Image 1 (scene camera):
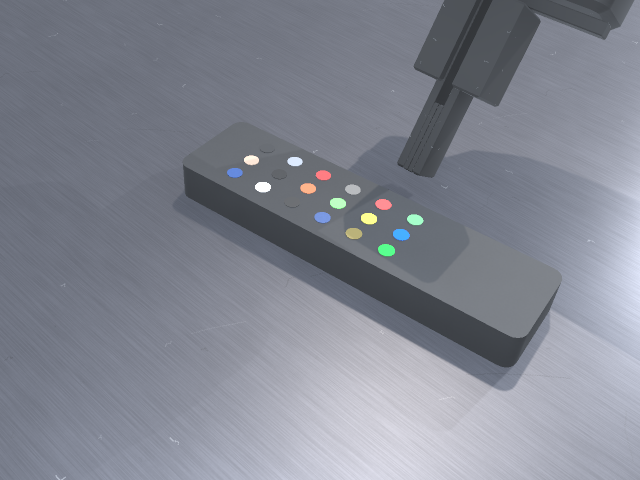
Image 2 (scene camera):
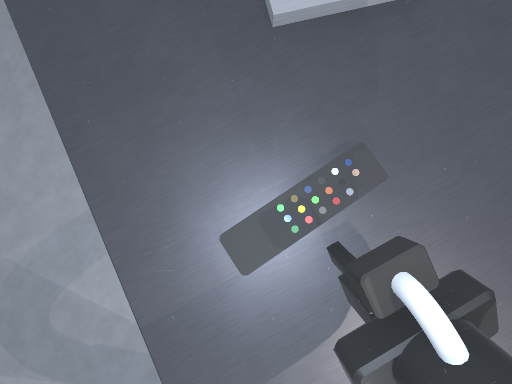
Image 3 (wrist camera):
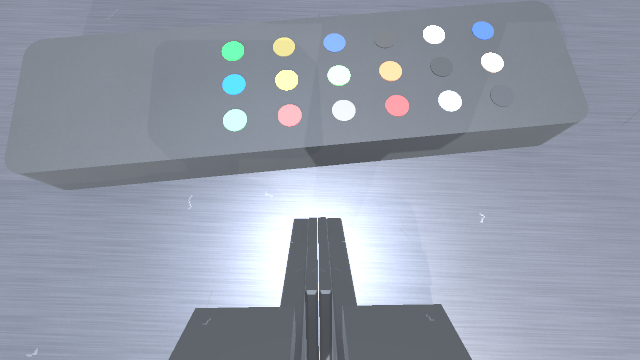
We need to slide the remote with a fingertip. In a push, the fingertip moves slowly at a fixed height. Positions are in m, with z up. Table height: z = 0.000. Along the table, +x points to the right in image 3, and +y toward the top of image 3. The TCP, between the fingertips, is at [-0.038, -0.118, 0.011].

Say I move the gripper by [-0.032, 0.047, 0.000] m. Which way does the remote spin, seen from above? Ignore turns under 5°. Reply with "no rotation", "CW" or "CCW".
CW
